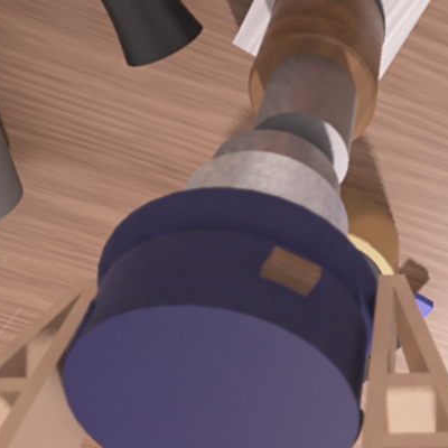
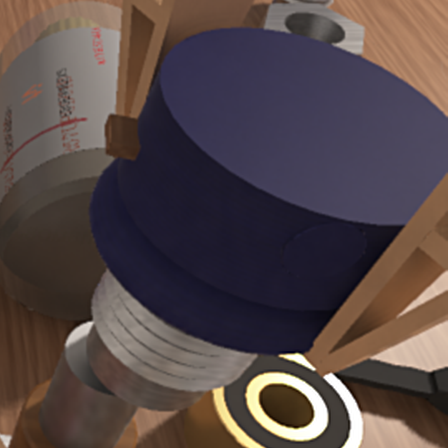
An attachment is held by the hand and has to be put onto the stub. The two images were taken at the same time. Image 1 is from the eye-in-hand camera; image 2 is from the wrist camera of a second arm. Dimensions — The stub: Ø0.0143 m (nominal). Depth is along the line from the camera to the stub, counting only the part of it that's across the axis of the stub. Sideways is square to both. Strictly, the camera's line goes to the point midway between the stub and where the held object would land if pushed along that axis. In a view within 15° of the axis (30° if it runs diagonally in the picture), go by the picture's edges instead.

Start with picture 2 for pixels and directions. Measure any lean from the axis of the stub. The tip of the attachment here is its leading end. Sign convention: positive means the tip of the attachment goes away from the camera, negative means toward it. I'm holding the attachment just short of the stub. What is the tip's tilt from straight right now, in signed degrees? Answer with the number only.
-2

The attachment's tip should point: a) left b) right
b

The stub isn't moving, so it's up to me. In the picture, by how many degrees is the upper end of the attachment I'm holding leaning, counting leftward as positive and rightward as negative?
-3°

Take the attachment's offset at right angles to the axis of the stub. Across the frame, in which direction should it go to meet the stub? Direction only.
left

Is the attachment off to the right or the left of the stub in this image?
The right

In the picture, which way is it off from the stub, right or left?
right
